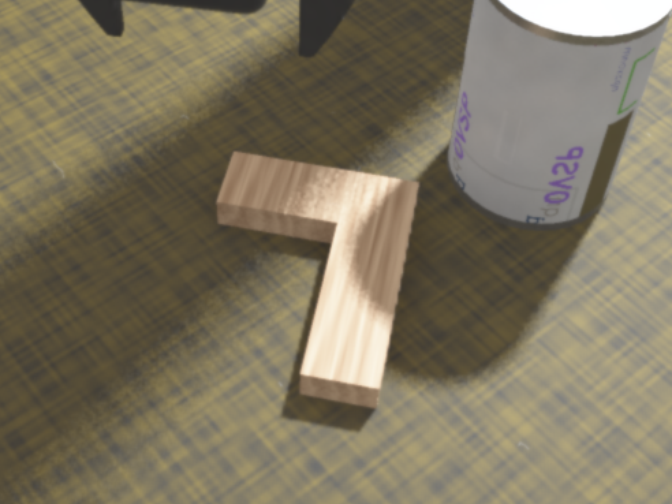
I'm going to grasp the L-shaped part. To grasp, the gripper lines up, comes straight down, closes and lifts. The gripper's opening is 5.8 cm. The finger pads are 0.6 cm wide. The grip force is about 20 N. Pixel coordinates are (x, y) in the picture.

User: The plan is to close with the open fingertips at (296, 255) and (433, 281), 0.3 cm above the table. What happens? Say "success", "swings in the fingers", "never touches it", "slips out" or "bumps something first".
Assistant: success
